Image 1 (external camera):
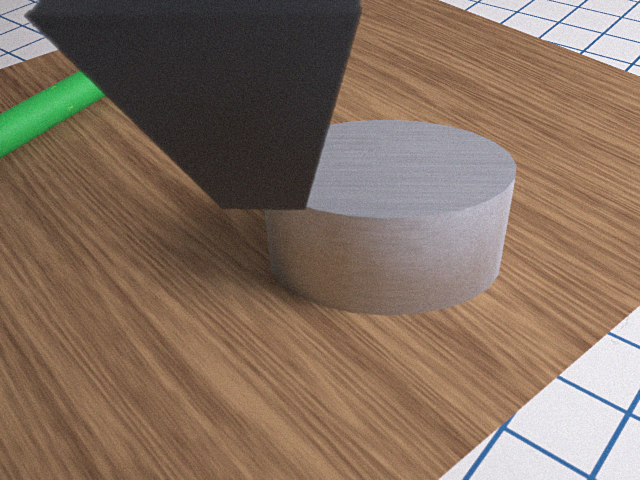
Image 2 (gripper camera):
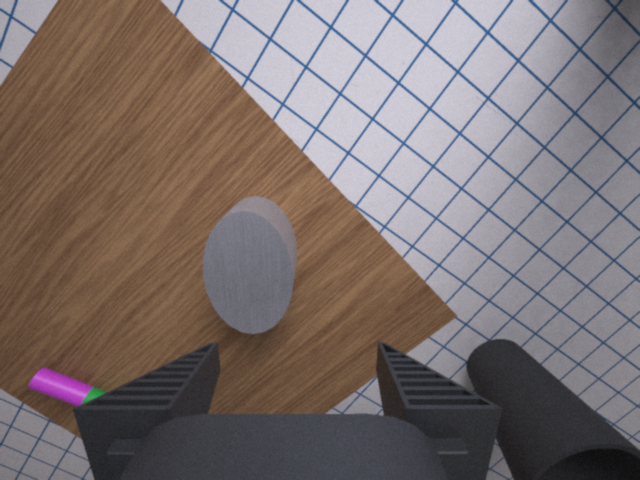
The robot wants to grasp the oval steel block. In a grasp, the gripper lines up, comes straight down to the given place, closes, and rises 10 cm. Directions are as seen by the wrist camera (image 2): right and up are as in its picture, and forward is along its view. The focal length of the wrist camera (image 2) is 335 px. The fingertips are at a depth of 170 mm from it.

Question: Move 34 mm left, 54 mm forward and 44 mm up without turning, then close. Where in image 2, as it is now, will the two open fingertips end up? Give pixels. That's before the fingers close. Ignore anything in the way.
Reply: [192, 262] and [311, 262]

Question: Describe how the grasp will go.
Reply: It's held firmly, and lifts cleanly.

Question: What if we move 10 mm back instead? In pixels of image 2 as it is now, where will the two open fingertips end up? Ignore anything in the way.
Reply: [213, 363] and [380, 363]

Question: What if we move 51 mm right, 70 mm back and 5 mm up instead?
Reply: [321, 421] and [589, 421]

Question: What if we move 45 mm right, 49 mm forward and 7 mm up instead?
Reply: [310, 319] and [432, 319]

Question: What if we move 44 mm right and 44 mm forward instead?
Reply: [309, 332] and [434, 332]

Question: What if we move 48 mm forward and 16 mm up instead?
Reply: [241, 305] and [364, 305]

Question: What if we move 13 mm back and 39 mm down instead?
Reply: [210, 449] and [381, 448]

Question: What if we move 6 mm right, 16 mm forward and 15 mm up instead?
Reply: [239, 318] and [382, 319]

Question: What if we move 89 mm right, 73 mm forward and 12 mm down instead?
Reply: [372, 337] and [482, 337]
